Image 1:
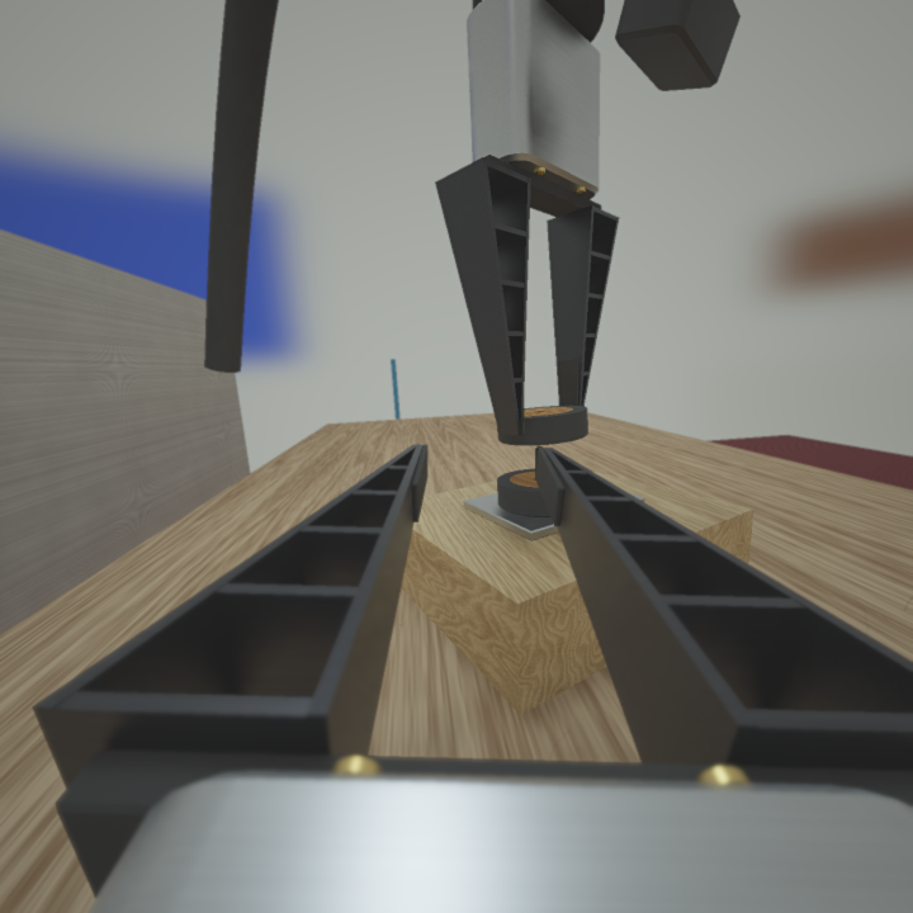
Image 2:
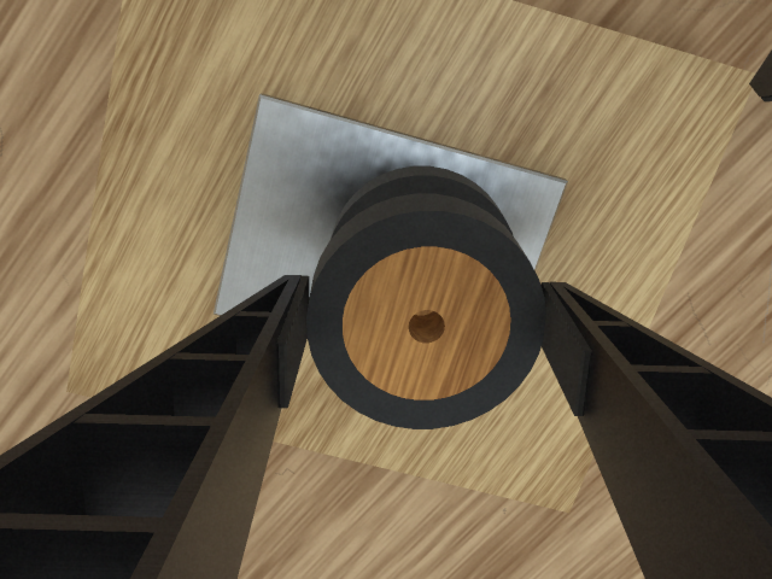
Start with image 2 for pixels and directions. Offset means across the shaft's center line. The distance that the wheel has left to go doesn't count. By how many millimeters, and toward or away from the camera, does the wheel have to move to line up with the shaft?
1.1 mm away from the camera.
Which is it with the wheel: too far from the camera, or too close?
Too close to the camera, 1.1 mm.
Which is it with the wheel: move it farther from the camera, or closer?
Move it farther from the camera, 1.1 mm.
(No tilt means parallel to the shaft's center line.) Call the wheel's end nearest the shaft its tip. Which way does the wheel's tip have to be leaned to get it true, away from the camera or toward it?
Away
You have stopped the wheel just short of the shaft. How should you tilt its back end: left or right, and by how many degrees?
Left, 2°
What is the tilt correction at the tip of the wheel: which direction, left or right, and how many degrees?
Right, 2°
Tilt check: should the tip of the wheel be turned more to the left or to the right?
right
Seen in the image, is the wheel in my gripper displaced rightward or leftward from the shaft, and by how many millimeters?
Leftward, 0.9 mm
